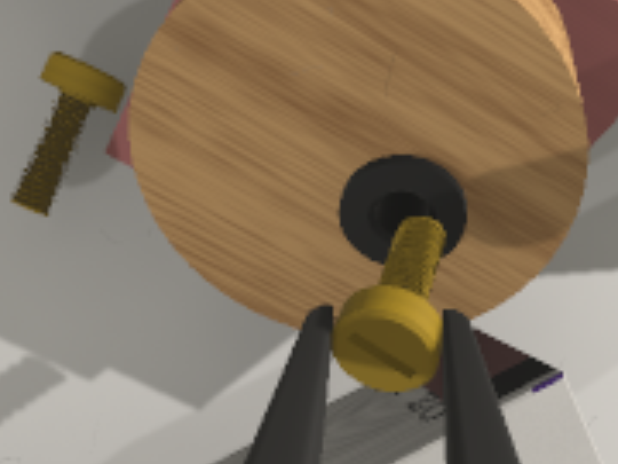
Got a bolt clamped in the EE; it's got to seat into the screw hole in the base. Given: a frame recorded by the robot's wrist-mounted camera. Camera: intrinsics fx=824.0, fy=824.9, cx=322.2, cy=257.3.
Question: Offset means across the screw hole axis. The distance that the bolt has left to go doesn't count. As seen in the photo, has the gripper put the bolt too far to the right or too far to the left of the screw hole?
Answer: It has put it too far to the right.
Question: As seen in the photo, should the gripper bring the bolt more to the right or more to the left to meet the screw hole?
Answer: It should bring it more to the left.
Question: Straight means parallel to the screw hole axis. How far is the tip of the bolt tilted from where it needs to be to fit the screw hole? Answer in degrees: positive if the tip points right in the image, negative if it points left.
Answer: +7°
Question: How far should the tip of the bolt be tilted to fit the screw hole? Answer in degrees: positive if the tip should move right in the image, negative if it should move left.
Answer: -7°
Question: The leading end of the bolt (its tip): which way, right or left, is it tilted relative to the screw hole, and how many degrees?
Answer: Right, 7°
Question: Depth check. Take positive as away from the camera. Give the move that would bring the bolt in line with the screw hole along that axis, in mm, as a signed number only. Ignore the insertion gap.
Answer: -2
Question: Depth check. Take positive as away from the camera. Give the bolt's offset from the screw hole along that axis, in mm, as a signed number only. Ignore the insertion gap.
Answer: +2
